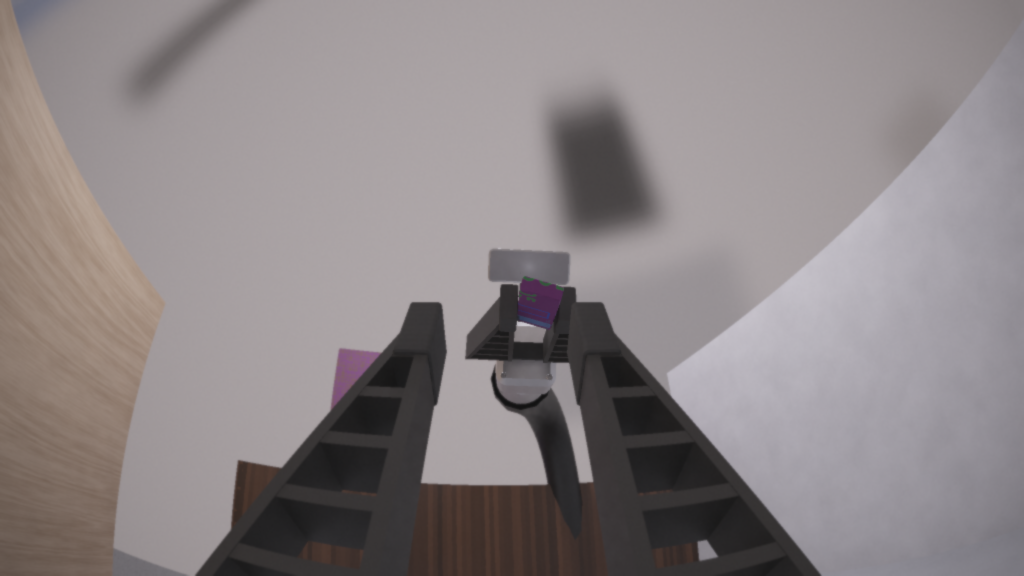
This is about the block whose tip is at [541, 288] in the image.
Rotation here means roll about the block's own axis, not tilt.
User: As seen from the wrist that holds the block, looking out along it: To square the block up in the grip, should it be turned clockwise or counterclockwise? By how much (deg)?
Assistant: Clockwise, 15°

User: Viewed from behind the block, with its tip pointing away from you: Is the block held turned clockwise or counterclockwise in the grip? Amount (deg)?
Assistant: Counterclockwise, 15°

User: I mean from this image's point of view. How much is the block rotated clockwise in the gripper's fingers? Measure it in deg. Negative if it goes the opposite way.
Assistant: 15

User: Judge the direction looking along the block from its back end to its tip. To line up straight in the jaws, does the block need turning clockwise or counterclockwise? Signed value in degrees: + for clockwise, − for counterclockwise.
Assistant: 15
